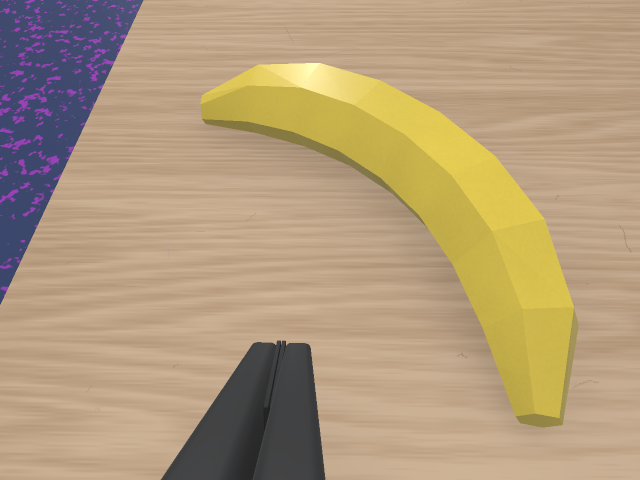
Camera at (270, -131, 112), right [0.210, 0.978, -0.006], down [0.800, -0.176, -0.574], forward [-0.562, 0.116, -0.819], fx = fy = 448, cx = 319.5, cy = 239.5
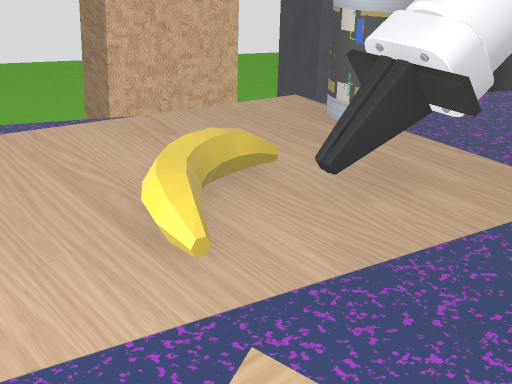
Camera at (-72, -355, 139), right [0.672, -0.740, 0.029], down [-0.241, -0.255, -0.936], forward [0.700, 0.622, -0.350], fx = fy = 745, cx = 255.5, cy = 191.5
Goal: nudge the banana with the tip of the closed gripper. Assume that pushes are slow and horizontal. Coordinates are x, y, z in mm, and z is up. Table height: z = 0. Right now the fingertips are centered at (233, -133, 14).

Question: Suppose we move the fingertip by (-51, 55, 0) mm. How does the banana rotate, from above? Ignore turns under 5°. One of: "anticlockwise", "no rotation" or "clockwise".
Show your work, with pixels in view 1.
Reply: The push goes from (281, 358) to (435, 160).
In view 1, it goes mostly up.
The center of mass is at (396, 169). Projected to the push's height, it's at (397, 164).
The push's line passes right of the center of mass.
Pushing up, right of the center of mass, turns it counterclockwise.
Answer: anticlockwise
